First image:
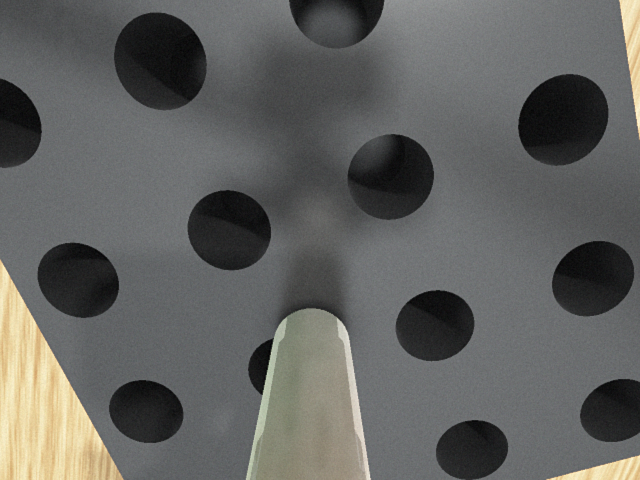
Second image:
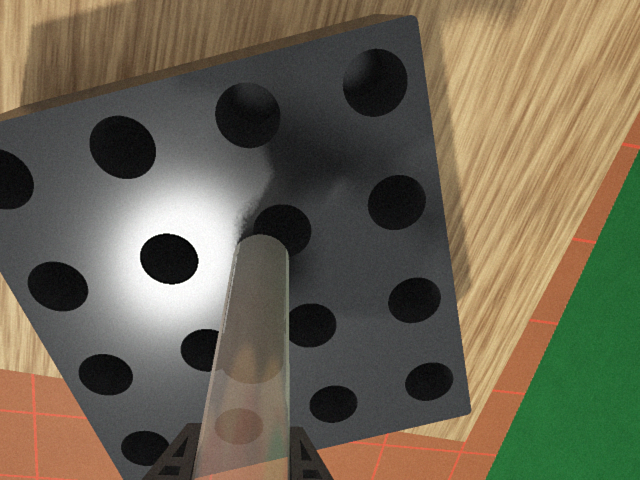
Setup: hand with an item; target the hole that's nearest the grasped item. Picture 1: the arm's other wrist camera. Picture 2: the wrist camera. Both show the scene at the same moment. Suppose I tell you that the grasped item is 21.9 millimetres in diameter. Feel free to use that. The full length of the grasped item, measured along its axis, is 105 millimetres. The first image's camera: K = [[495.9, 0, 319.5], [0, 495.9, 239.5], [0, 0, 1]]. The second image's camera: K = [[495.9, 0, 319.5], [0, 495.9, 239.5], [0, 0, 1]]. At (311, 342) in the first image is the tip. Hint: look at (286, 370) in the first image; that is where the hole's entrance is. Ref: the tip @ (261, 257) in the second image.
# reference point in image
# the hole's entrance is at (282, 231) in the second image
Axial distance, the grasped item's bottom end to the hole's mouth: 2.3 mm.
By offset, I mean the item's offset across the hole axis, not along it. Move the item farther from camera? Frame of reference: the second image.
No
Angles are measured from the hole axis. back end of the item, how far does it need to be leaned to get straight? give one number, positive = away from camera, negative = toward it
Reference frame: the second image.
-4°
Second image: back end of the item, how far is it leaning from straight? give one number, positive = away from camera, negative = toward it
+4°
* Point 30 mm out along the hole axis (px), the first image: (278, 438)
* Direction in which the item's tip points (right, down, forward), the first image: [-0.01, -0.23, 0.97]
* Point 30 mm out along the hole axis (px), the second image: (282, 267)
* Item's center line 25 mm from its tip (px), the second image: (257, 294)
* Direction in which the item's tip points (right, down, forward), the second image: [-0.06, -0.48, 0.87]
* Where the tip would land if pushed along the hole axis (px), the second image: (261, 255)
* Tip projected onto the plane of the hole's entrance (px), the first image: (311, 338)
